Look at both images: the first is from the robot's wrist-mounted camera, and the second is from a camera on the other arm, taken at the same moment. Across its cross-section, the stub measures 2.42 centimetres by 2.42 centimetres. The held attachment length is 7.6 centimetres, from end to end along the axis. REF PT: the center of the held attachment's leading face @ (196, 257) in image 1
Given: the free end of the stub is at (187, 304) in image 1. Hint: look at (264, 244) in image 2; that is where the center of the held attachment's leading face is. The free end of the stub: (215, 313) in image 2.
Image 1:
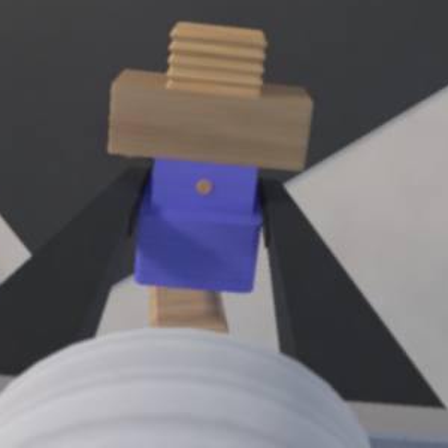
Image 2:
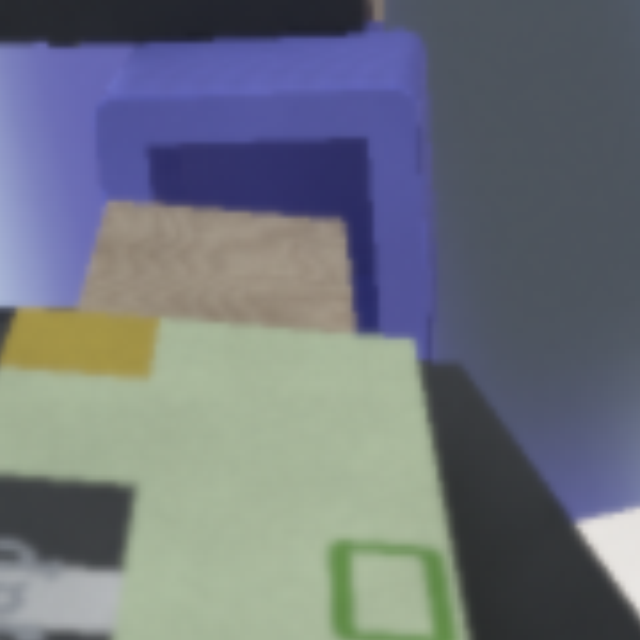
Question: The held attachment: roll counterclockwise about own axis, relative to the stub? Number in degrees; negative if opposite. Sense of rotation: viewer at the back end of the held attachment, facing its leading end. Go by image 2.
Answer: -10
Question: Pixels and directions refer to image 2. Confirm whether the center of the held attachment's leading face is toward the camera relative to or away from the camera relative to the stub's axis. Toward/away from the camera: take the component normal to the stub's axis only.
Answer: Toward
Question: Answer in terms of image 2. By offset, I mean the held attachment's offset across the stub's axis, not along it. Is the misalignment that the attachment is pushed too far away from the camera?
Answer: No
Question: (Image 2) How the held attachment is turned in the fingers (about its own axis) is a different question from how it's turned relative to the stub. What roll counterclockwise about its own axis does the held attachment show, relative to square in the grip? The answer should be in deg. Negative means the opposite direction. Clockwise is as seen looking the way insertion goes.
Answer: 0
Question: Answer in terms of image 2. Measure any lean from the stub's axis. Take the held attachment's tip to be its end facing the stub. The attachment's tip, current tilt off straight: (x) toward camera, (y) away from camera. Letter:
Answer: y
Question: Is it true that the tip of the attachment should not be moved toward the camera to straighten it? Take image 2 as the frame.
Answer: No
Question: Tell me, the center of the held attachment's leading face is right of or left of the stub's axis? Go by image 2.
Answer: Right
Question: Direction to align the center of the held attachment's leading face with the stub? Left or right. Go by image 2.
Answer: Left
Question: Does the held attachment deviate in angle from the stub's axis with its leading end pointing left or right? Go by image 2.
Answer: Left
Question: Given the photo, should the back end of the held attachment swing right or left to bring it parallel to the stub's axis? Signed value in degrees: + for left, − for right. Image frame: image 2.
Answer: 6
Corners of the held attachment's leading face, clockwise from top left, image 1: (149, 226), (249, 234), (253, 295), (132, 285)
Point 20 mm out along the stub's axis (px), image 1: (190, 253)
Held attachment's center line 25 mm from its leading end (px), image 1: (204, 187)
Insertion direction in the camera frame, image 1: [-0.07, 0.94, 0.34]
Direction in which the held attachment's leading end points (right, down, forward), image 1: [-0.11, 0.97, 0.23]
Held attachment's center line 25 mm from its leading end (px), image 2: (287, 167)
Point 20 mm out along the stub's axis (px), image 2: (221, 249)
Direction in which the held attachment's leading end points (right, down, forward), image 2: [-0.07, 0.26, -0.96]
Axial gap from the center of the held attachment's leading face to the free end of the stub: 15 mm
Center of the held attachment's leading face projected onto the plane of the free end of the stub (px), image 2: (264, 291)
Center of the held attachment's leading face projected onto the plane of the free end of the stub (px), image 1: (195, 293)
